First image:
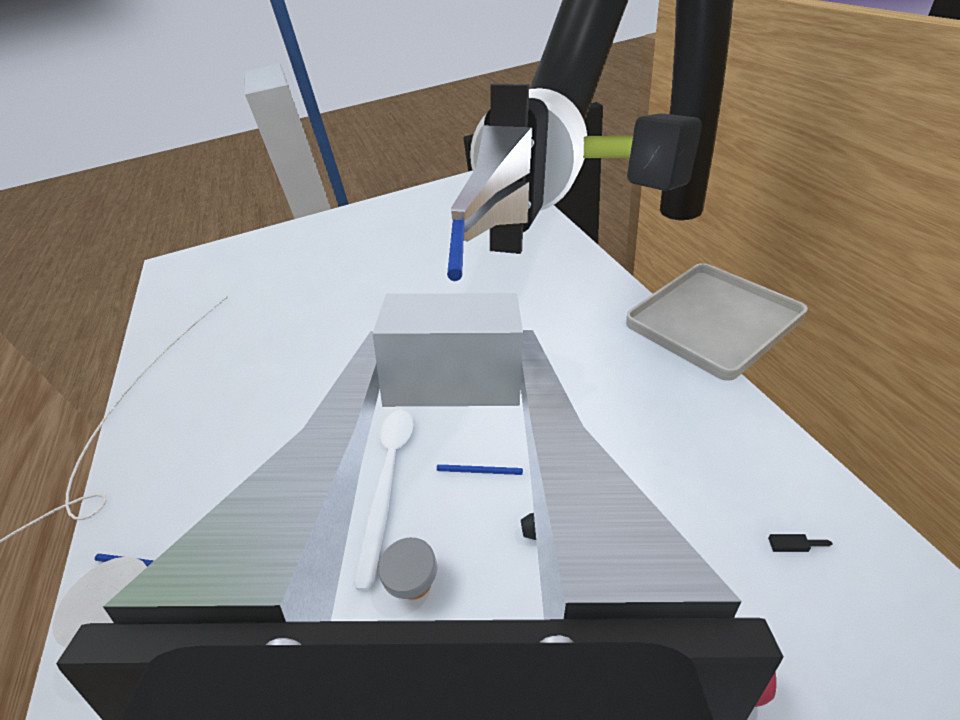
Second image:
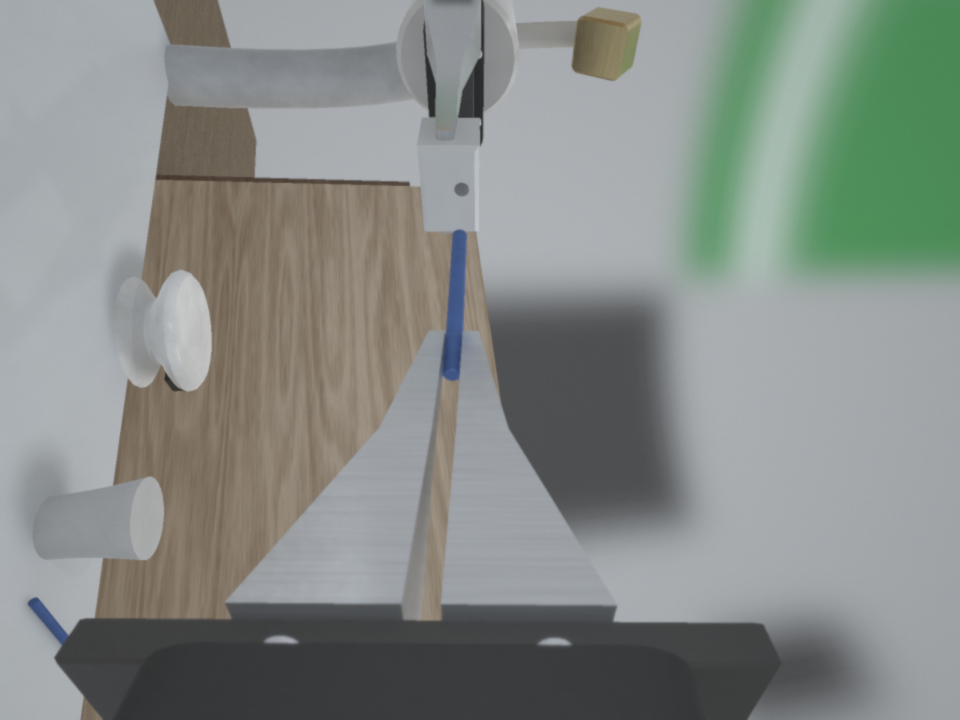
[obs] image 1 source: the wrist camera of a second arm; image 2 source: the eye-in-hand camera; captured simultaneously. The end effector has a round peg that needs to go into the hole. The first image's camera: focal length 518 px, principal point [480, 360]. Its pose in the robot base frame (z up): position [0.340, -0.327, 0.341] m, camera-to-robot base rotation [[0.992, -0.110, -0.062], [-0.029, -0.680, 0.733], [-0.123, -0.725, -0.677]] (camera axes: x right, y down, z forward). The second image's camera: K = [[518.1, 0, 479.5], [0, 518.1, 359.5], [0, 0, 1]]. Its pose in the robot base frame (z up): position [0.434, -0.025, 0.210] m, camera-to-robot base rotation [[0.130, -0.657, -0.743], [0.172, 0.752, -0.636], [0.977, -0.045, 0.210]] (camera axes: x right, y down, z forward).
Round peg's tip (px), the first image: [454, 274]
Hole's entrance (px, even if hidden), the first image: [458, 311]
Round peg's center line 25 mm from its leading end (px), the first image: [456, 248]
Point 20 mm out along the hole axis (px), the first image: [459, 283]
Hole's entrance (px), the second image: [461, 189]
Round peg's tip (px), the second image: [459, 234]
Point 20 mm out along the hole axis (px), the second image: [460, 218]
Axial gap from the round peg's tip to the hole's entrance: 27.2 mm
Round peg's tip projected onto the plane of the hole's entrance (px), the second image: [461, 194]
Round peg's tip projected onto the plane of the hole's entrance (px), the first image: [451, 311]
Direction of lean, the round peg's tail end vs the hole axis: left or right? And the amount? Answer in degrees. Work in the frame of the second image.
0 degrees
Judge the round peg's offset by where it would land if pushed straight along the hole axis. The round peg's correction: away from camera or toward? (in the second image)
Toward the camera.
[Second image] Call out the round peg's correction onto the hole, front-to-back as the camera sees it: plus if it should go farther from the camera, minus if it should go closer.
-1.9 mm
